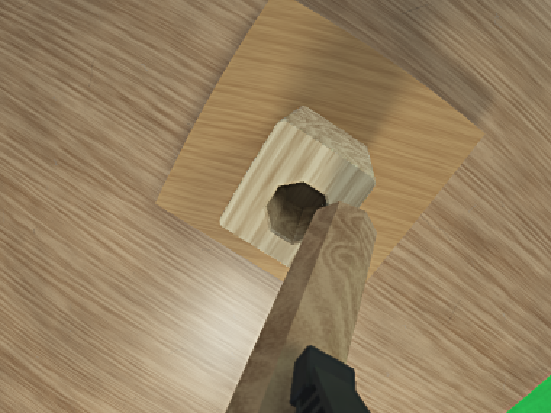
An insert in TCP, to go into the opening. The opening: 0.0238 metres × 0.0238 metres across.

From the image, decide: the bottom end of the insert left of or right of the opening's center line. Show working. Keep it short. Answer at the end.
Tip at (343, 229), opening at (297, 213)
Gap along the axis ≈ 9.3 mm
Pushed straight in, it lands at (343, 221)
Its miss has a component of 46.9 px right
Scale that way ≈ 2.55 px/mm
Offset = 46.9 / 2.55 = 18.4 mm
Final answer: right
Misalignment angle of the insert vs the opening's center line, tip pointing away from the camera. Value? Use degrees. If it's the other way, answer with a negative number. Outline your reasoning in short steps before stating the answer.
If it were straight, the insert would be seen about 21° from end-on
It's seen about 36° from end-on
Its tail end leans 36 - 21 = 15° farther from the camera, so its tip points closer to the camera
Final answer: -15
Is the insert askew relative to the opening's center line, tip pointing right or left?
right
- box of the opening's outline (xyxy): [266, 182, 329, 241]
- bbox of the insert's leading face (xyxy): [313, 203, 373, 254]
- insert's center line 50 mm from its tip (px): (309, 327)
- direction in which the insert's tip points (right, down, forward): [0.24, -0.65, 0.72]
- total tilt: 16 degrees
